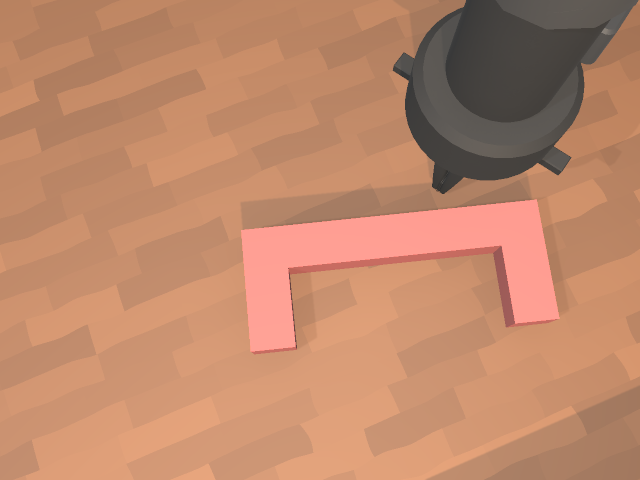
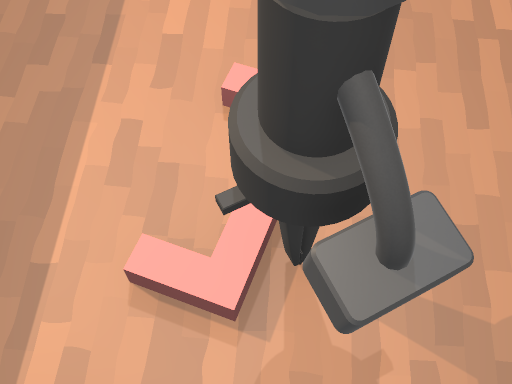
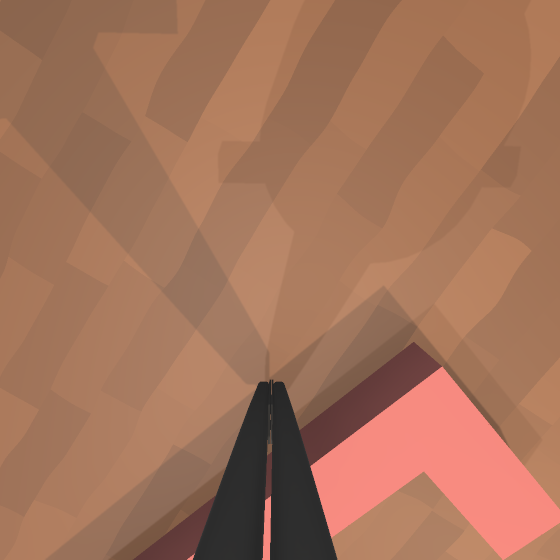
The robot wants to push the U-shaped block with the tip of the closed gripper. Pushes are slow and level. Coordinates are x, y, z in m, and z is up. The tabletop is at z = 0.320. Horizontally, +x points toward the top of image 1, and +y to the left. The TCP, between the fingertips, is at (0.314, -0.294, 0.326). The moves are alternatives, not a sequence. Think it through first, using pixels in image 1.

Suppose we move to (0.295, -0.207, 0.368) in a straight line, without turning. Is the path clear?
Path of the gripper's tip: (442, 183) to (292, 193)
Height above the table: 0.006 m to 0.048 m
Nothing is in the way.
Answer: Yes

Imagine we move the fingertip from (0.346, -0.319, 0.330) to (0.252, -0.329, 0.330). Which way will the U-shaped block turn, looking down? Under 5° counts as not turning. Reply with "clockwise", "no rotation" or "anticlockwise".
Center of mass: (393, 259)
Path: (483, 131) to (510, 286)
Looking along the push, its line passes 0.064 m left of the center of mass.
Pushing on the left turns it clockwise.
Answer: clockwise

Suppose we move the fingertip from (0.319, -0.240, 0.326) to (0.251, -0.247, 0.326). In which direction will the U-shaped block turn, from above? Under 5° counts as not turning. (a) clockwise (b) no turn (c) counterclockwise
Center of mass: (393, 259)
Path: (352, 175) to (365, 288)
Looking along the push, its line passes 0.017 m right of the center of mass.
Pushing on the right turns it counterclockwise.
Answer: c
